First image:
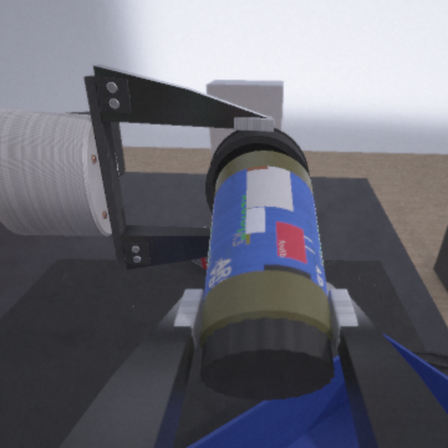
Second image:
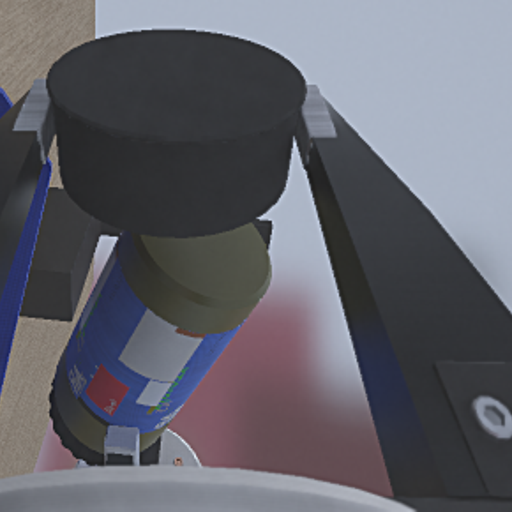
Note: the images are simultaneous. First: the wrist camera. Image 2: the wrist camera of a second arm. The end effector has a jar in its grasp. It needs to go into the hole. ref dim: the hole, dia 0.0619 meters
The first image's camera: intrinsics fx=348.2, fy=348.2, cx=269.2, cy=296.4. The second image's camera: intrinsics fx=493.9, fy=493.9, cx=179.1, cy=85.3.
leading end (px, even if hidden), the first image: (263, 192)
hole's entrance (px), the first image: (258, 193)
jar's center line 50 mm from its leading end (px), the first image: (265, 259)
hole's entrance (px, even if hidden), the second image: (174, 158)
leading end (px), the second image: (204, 236)
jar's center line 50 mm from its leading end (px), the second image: (153, 321)
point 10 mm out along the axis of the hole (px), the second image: (173, 184)
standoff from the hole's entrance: 34.2 mm
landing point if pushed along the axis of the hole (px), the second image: (210, 154)
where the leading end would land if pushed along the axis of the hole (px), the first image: (264, 175)
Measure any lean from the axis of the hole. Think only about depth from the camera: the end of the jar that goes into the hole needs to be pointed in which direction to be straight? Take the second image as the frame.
Away from the camera
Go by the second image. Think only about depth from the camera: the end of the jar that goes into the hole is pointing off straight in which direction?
Toward the camera
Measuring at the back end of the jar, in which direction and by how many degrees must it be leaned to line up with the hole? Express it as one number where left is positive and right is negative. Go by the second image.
-21°
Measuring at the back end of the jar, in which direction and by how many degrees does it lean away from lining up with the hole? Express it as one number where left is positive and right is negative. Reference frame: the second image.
+21°
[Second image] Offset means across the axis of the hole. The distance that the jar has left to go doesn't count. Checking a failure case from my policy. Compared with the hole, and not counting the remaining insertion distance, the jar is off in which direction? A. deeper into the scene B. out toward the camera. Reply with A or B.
A
